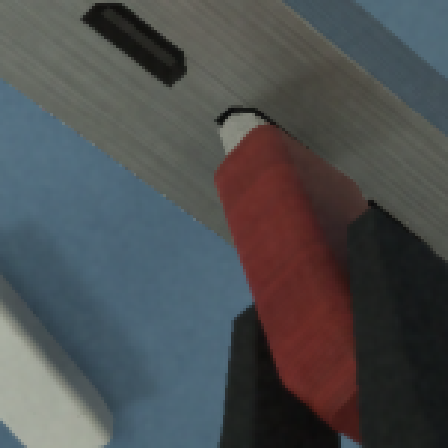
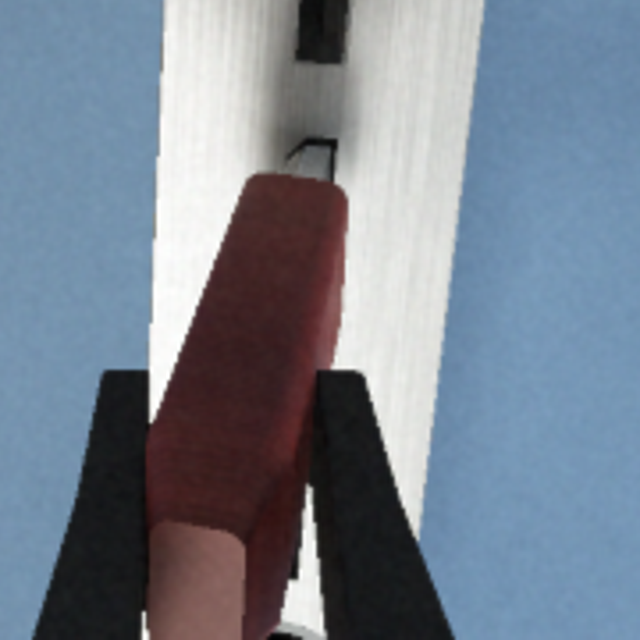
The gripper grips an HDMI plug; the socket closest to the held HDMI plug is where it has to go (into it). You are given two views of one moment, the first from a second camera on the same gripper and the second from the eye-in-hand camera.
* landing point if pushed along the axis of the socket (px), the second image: (306, 200)
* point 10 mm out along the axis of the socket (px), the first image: (270, 193)
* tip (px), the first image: (269, 144)
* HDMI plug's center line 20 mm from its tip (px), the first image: (309, 235)
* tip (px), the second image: (306, 205)
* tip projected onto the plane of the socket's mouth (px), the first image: (269, 140)
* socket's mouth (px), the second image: (307, 198)
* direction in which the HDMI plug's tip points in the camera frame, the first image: [-0.21, -0.35, 0.91]
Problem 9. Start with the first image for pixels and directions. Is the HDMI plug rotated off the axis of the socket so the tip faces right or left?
left
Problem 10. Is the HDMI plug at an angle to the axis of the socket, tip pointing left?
yes
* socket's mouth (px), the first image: (269, 141)
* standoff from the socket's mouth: 1.0 mm
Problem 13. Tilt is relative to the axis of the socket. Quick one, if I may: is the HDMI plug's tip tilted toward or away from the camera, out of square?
Away
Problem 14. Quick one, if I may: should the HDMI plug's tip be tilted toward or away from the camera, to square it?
Toward
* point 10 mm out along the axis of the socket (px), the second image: (316, 261)
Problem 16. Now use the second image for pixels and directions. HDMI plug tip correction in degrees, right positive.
-13
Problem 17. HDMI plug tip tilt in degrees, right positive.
13
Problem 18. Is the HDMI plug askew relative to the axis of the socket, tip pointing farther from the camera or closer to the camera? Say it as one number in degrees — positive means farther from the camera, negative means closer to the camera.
6
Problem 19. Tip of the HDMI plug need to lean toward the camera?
Yes
